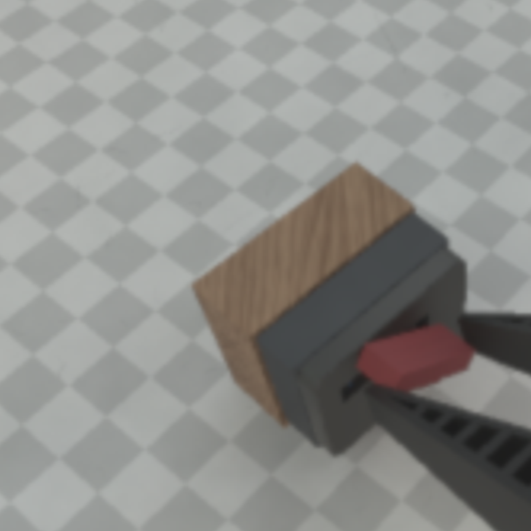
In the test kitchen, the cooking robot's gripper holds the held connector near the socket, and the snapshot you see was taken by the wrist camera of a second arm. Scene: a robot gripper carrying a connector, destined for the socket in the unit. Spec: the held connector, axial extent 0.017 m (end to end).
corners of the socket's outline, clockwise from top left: [340, 389], [428, 313], [429, 328], [343, 403]
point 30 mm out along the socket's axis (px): [452, 413]
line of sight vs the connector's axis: 63°
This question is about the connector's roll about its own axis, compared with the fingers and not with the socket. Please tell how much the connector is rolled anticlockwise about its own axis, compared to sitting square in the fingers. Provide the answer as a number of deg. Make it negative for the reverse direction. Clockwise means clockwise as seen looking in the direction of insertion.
-26
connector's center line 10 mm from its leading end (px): [421, 360]
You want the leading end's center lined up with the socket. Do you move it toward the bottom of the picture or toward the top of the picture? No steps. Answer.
down
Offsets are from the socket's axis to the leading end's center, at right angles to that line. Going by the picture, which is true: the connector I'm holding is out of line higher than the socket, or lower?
higher
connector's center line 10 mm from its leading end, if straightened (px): [421, 361]
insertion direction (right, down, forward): [-0.73, -0.58, 0.35]
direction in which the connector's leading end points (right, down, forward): [-0.73, -0.56, 0.39]
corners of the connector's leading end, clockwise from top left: [364, 344], [440, 322], [431, 343], [355, 366]
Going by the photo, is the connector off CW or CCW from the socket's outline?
It's off 35° CW.
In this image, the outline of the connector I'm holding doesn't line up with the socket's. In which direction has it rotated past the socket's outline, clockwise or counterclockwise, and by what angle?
Clockwise, 35°.
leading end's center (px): [400, 343]
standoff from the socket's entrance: 0.9 mm
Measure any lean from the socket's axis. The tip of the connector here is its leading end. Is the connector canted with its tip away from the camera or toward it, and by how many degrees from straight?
Tip away from the camera, 3°
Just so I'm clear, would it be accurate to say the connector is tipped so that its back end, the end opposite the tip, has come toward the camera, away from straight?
Yes
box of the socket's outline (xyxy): [340, 313, 429, 403]
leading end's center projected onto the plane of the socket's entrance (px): [398, 341]
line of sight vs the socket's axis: 66°
